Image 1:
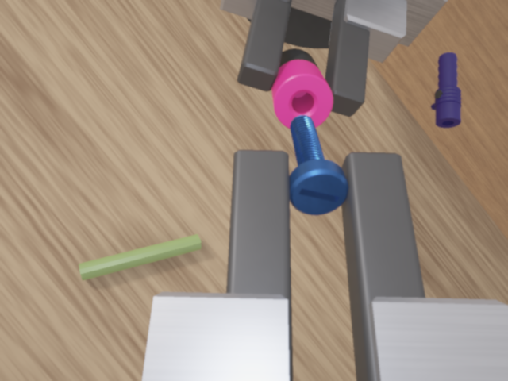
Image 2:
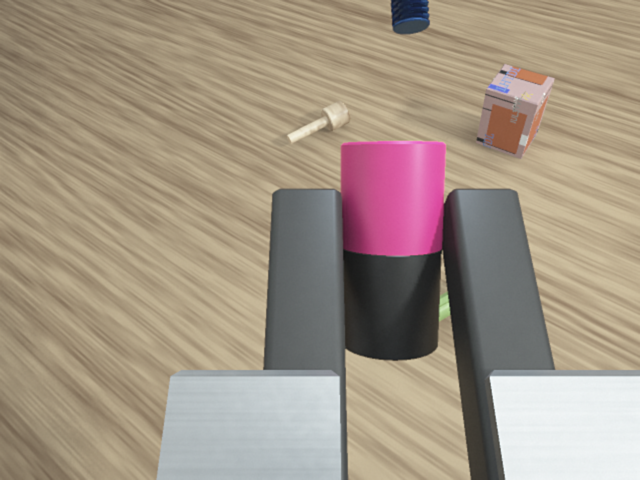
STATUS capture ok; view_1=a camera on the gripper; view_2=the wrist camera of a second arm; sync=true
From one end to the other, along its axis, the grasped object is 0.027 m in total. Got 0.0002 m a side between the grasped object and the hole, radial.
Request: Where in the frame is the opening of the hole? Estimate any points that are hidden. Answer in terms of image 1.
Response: (303, 104)
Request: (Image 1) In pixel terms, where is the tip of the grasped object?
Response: (301, 124)
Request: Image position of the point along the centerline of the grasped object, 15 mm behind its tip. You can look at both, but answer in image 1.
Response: (310, 160)
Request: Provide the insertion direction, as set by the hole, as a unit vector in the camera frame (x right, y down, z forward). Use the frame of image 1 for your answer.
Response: [0.00, -0.52, 0.86]
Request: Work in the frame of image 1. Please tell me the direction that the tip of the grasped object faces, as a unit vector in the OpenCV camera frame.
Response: [-0.03, -0.63, 0.77]
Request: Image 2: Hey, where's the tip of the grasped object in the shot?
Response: (411, 27)
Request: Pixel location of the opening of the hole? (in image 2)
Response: (392, 142)
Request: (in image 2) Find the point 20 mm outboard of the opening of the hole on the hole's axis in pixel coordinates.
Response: (395, 11)
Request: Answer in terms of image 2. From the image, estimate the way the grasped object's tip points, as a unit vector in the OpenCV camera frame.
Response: [0.07, 1.00, 0.03]
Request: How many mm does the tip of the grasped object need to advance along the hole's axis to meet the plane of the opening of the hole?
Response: 17.5 mm
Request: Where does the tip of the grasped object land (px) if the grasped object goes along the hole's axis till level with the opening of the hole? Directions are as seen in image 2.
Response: (407, 142)
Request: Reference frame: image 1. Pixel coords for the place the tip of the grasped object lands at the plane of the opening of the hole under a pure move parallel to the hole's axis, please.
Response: (295, 101)
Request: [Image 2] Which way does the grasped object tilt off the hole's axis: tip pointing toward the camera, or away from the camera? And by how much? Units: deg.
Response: 6° toward
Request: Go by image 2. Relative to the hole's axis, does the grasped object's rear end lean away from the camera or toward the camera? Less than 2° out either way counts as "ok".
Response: away
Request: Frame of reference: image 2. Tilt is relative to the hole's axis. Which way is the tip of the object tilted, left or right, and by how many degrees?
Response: Right, 5 degrees
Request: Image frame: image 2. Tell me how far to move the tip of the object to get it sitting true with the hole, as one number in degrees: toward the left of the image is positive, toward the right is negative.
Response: 5°
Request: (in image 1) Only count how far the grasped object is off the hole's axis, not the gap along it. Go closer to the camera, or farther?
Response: Farther.
